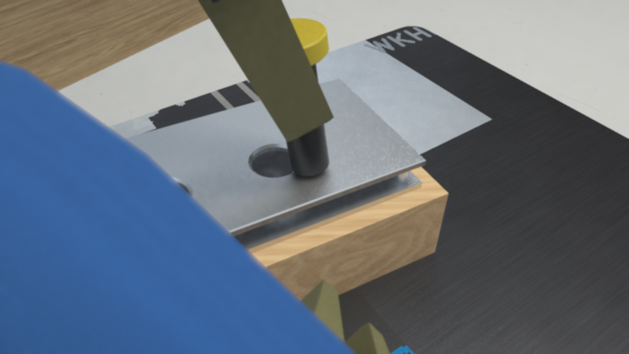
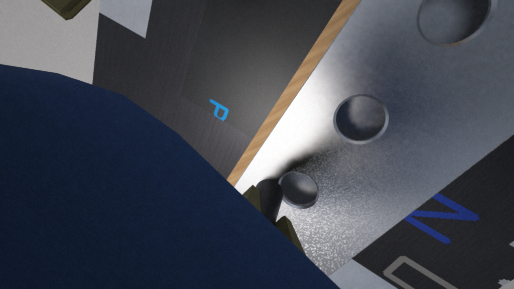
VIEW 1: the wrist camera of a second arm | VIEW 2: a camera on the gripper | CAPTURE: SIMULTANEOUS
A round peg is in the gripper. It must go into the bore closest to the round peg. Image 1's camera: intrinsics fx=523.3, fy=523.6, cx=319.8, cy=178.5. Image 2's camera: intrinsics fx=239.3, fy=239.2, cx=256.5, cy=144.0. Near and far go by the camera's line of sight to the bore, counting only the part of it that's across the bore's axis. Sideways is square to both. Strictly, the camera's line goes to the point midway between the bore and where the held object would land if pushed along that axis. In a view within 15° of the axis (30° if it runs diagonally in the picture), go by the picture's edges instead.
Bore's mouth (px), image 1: (274, 160)
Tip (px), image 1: (310, 165)
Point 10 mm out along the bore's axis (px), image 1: (273, 135)
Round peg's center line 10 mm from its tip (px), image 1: (306, 140)
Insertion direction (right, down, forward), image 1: [0.00, 0.74, 0.67]
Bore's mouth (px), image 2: (297, 190)
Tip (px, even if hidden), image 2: (269, 191)
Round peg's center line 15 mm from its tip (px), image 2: (261, 210)
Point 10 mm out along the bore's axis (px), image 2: (292, 203)
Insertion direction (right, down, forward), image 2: [0.37, -0.31, 0.88]
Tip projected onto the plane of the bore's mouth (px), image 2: (270, 190)
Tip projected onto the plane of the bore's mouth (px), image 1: (310, 167)
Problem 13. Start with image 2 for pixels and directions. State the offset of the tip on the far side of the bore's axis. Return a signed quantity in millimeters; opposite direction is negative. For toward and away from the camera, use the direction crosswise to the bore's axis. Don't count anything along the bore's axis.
7
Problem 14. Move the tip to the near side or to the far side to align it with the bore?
Near side
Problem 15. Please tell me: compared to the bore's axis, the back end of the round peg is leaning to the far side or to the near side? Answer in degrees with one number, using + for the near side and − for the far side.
4.2
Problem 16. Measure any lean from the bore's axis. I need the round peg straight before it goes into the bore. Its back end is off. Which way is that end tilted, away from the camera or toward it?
Toward the camera.
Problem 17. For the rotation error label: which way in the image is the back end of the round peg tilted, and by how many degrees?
Right, 6.2°
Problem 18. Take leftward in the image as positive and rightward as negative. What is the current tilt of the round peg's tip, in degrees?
6.2°
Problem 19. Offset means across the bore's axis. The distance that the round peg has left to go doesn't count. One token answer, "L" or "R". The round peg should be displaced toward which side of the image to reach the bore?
R
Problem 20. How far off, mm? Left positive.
10 mm
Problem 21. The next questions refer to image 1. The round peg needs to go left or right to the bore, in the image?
Left
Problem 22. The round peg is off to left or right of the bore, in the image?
Right
